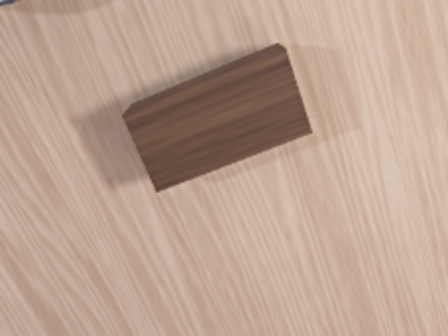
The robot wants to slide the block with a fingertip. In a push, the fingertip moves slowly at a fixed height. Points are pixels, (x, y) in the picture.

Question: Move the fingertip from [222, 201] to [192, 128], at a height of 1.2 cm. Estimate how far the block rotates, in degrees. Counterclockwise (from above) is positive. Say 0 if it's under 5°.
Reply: -30
